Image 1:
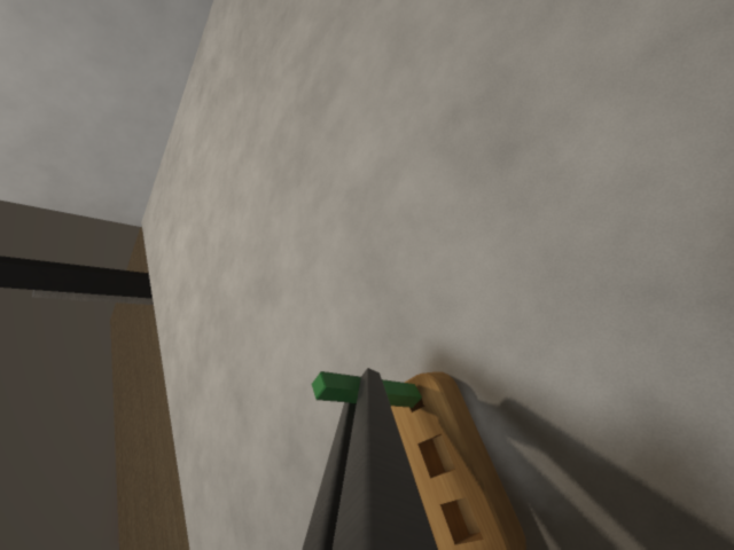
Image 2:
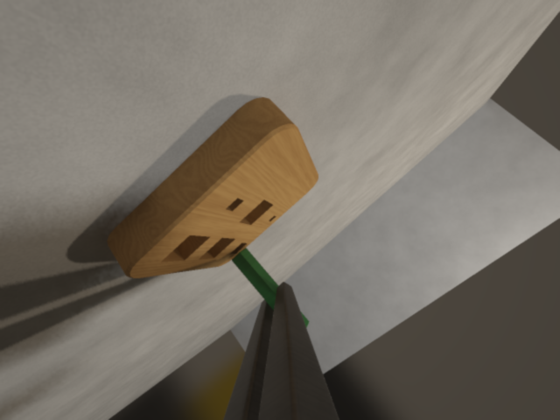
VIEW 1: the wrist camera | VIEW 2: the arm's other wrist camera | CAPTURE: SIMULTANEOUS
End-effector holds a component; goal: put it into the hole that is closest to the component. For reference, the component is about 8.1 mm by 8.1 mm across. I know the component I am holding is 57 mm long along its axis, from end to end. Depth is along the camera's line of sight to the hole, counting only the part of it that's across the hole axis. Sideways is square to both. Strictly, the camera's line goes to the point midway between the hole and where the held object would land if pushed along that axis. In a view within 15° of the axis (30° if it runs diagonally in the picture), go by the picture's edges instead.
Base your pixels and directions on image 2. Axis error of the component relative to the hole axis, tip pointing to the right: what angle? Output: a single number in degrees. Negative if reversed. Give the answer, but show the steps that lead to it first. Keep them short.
Tip at [238, 253]
30 mm back along its center line: [271, 292]
If it were straight, that would be at [269, 294]
The difference has a component of 3.2 px to the right
At about 1.78 px/mm, that's 3.2 / 1.78 = 1.8 mm
Its back end leans asin(1.8 / 30) = 3° that way, so its tip points to the left
Answer: -3

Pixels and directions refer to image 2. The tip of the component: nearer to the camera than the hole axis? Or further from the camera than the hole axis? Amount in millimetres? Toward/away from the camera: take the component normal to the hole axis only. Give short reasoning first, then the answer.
Image 2: tip at [238, 253], hole at [238, 248]
Image 1: tip at [414, 395], hole at [414, 400]
Let g be the gap along the axis, d the offset away from image 2's camera, and s the offset to the right in image 2
s ≈ -1.9 mm
In image 2 it looks 2.3 mm out along the axis: 0.97 g + 0.25 d = 2.3
In image 1 it looks -2.1 mm across the axis (down is positive): -1.0 d - 0.09 s = -2.1
Solving: g = 1.8 mm, d = 2.3 mm
Answer: Further, 2.3 mm

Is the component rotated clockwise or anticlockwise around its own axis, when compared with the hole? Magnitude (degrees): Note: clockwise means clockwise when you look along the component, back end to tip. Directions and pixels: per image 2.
Anticlockwise, 17°

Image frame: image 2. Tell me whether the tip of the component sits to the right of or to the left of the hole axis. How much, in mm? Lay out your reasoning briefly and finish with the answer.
Tip at [238, 253], hole at [238, 248]
Gap along the axis ≈ 1.8 mm
Pushed straight in, it lands at [236, 251]
Its miss has a component of 3.3 px to the left
Scale that way ≈ 1.72 px/mm
Offset = 3.3 / 1.72 = 1.9 mm
Answer: Left, 1.9 mm

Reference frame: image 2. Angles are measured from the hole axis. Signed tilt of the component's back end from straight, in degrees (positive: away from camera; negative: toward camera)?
+10°

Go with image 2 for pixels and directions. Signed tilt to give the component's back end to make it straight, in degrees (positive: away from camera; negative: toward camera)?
-10°
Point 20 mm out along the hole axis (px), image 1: [387, 405]
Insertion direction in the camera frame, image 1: [0.72, 0.13, 0.69]
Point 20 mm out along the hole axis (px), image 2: [259, 275]
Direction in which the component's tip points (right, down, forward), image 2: [-0.66, -0.75, 0.08]
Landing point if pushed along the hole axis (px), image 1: [416, 395]
